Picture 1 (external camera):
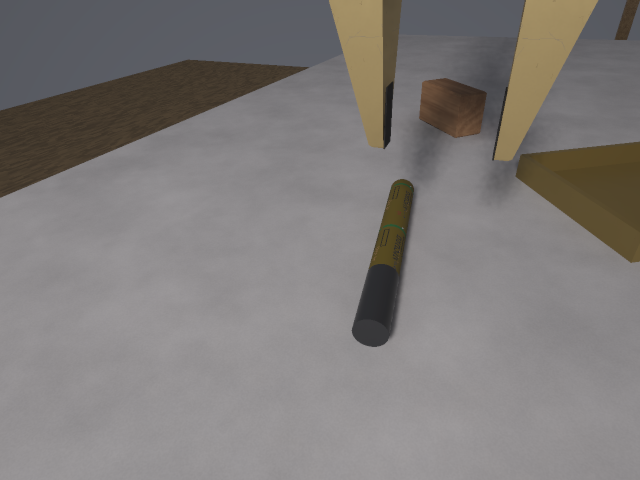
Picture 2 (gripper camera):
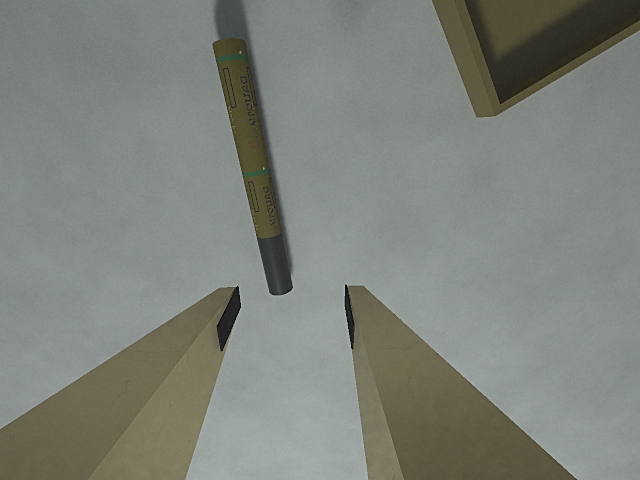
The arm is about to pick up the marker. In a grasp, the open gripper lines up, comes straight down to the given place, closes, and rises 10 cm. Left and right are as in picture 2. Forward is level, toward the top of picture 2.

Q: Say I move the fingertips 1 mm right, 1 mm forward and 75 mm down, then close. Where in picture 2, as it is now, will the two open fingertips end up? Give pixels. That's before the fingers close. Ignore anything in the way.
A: [271, 229] and [335, 228]

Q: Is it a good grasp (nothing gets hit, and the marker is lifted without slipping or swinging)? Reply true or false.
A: false

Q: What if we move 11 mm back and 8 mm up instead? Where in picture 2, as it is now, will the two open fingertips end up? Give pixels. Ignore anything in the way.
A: [237, 333] and [345, 331]

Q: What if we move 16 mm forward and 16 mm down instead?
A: [245, 243] and [342, 242]

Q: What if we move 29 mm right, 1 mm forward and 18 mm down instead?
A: [315, 271] and [406, 270]
